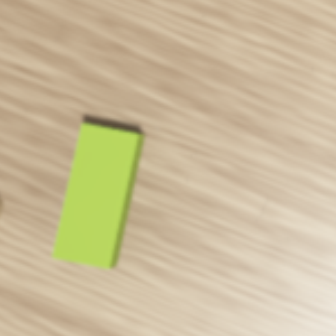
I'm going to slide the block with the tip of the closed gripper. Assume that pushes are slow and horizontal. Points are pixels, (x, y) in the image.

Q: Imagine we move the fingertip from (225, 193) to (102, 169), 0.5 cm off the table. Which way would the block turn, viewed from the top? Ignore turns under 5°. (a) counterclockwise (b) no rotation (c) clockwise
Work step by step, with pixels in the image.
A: In the image, it goes mostly left.
The center of mass is at (99, 195).
The push's line passes above the center of mass.
Pushing left, above the center of mass, turns it counterclockwise.
Answer: a
